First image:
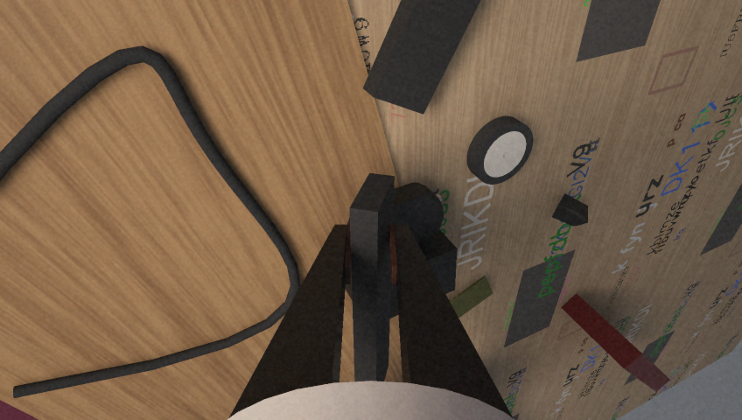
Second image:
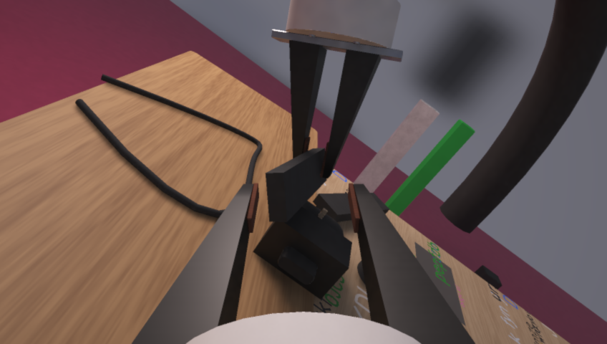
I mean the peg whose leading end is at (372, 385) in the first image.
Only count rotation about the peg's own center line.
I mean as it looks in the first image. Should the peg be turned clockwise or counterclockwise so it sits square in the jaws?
Counterclockwise
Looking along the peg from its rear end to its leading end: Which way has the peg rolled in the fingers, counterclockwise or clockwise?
Clockwise
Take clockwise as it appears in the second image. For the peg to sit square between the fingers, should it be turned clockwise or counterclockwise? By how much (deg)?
Clockwise, 15 deg
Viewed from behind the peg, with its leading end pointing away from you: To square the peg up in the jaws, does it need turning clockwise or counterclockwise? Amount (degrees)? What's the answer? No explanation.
Counterclockwise, 15 deg
